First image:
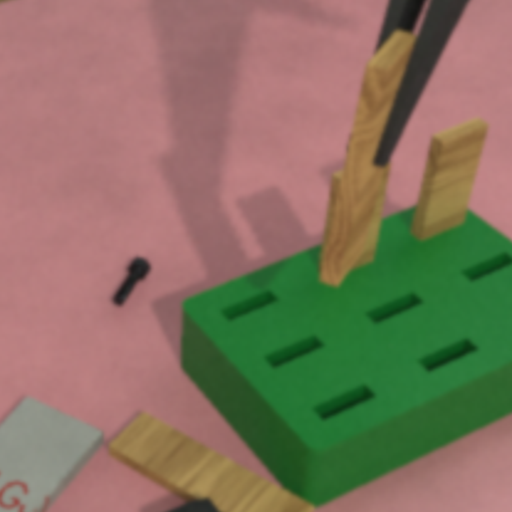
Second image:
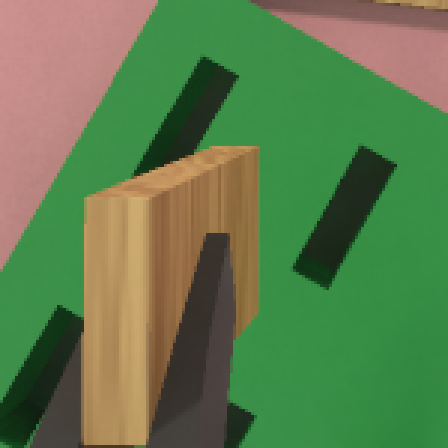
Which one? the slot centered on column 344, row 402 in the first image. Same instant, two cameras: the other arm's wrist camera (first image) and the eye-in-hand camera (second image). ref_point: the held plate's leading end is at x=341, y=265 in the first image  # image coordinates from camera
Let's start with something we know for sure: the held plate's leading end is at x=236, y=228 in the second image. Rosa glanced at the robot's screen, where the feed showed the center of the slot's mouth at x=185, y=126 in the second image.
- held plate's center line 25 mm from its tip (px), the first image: x=358, y=192
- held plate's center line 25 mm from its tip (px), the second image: x=201, y=255
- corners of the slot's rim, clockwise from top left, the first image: x=311, y=408, x=364, y=383, x=377, y=395, x=323, y=420
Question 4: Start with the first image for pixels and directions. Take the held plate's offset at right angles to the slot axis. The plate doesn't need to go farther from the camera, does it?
No, it doesn't.
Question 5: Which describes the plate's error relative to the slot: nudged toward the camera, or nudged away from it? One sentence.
It's nudged away from the camera.
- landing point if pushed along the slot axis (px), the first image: x=325, y=366
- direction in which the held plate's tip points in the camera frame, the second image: [0.00, 0.06, 1.00]
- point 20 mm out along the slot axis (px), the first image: x=353, y=355
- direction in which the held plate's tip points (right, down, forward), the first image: [0.02, 0.68, 0.73]
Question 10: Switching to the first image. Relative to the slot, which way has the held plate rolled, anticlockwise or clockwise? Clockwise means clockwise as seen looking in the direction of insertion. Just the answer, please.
anticlockwise
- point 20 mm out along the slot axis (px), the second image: x=165, y=128
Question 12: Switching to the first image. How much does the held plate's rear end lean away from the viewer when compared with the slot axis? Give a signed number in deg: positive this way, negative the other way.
1
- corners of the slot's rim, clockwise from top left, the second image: x=202, y=54, x=239, y=75, x=167, y=199, x=130, y=178
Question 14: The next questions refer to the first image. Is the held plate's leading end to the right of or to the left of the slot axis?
left
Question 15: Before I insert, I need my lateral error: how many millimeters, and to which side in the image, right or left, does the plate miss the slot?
7.3 mm, left
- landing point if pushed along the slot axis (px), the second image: x=264, y=207
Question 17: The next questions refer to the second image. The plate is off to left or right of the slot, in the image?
Right
